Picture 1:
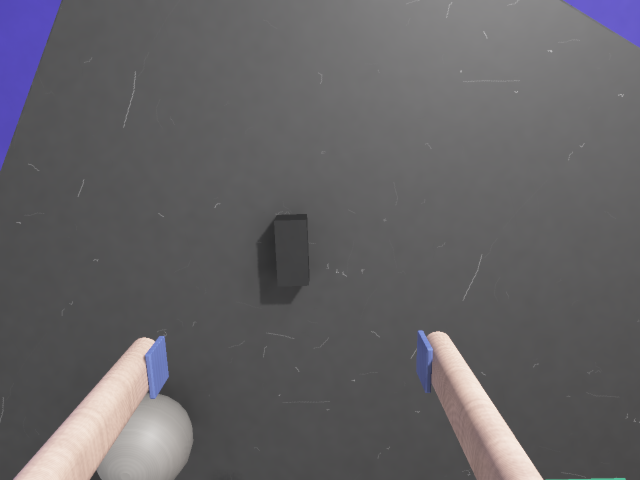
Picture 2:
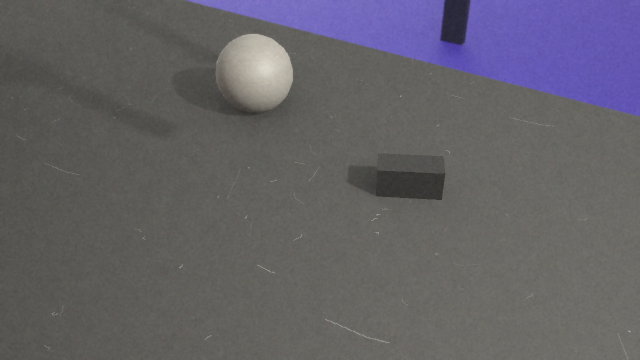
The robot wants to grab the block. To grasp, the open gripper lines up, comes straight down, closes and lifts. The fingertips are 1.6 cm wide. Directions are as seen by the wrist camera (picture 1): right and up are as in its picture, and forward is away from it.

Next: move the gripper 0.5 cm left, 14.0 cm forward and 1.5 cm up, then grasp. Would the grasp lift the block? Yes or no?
Yes

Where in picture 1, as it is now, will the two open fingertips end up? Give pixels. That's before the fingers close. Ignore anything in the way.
[231, 278] and [363, 276]

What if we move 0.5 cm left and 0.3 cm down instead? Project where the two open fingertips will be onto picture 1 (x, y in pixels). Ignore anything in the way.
[151, 364] and [401, 359]

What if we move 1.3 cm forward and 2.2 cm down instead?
[179, 404] and [409, 399]
